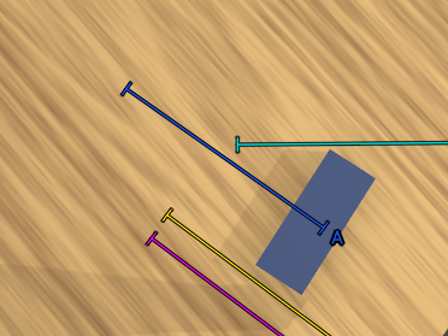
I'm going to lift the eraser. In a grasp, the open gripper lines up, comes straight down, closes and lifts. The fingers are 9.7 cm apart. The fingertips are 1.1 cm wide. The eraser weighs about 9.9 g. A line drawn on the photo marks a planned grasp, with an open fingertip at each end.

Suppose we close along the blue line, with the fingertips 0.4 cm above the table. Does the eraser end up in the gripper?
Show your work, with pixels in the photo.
Open fingertips: [126, 88] and [323, 227]
Way in: a finger hits the eraser at [335, 216].
Answer: No.
